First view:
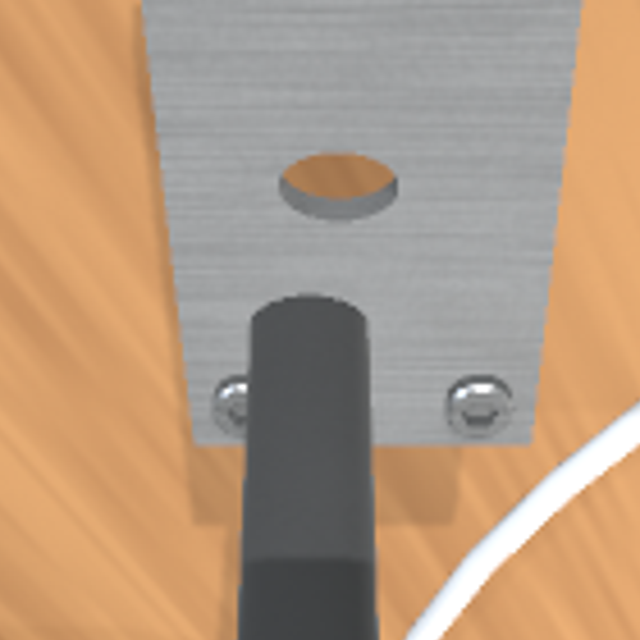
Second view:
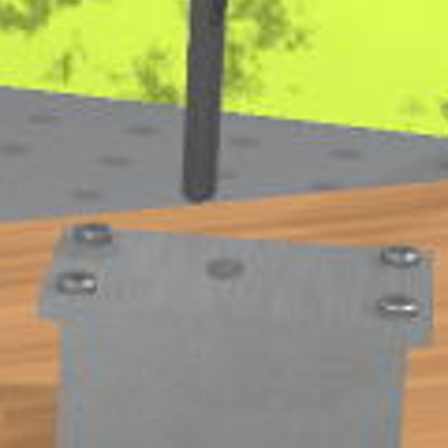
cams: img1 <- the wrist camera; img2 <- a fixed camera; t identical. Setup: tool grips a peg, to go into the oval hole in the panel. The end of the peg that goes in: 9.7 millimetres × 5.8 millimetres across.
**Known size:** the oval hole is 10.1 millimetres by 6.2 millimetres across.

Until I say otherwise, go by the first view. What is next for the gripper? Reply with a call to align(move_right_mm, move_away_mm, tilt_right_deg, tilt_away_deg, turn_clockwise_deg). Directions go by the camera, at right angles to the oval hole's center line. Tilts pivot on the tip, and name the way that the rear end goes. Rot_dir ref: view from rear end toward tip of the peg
align(2.1, -4.9, -1, 0, 0)
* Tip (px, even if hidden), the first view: [309, 322]
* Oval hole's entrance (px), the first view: [338, 187]
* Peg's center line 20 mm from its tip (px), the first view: [308, 489]
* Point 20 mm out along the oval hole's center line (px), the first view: [335, 337]
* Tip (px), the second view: [199, 193]
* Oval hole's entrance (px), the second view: [224, 268]
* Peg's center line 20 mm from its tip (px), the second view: [204, 73]
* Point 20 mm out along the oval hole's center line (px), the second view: [230, 149]
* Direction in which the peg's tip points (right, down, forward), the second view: [-0.04, 0.94, 0.33]
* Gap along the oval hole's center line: 11.6 mm
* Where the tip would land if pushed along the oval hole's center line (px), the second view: [195, 261]
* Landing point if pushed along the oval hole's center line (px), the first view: [312, 239]

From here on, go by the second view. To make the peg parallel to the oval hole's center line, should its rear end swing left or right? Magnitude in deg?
0 degrees

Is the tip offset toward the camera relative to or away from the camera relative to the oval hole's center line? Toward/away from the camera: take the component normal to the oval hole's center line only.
Away

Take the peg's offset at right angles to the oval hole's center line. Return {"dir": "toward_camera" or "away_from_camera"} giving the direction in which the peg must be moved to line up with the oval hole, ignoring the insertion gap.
{"dir": "toward_camera"}

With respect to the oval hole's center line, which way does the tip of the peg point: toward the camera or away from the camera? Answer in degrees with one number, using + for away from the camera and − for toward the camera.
1
